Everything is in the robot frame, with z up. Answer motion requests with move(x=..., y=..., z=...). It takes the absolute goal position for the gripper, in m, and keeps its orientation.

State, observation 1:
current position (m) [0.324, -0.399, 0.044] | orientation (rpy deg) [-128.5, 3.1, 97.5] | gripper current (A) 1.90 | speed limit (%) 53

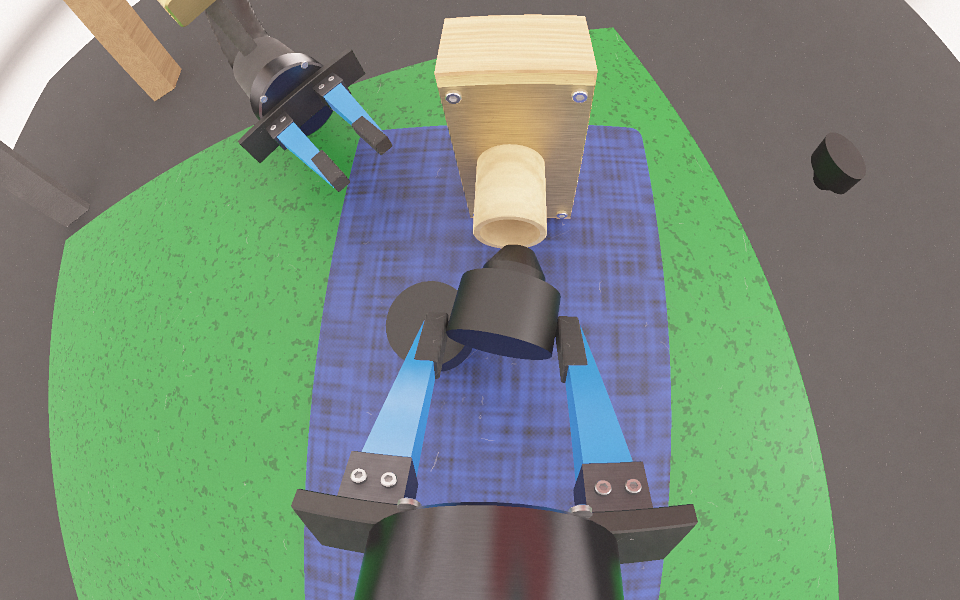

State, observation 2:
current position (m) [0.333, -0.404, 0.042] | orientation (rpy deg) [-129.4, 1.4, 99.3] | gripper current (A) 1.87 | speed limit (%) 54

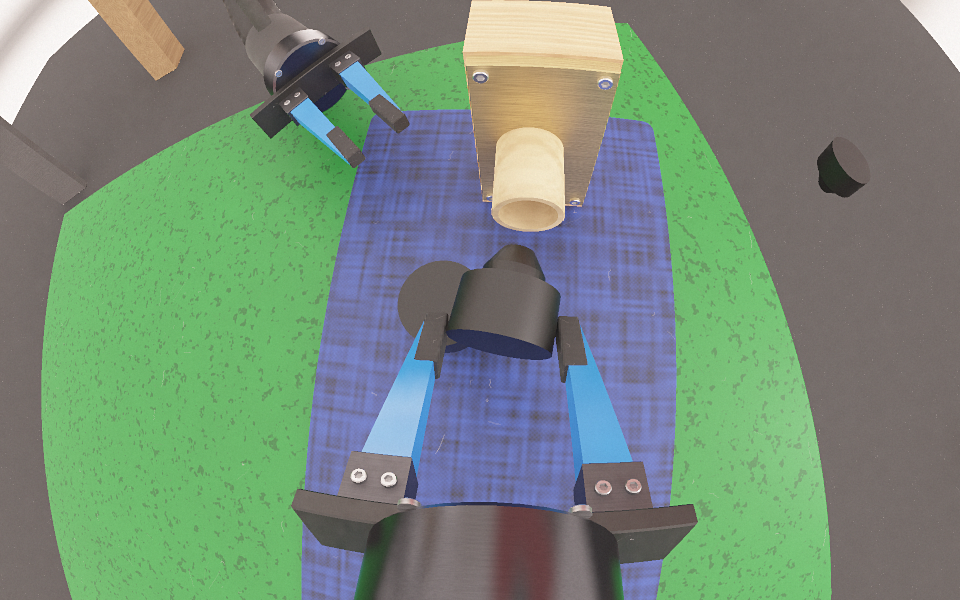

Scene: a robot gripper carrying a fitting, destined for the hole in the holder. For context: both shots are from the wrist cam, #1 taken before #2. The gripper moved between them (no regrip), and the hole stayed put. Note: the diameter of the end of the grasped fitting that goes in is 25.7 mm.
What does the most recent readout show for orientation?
[-129.4, 1.4, 99.3]
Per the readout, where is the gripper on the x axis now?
0.333
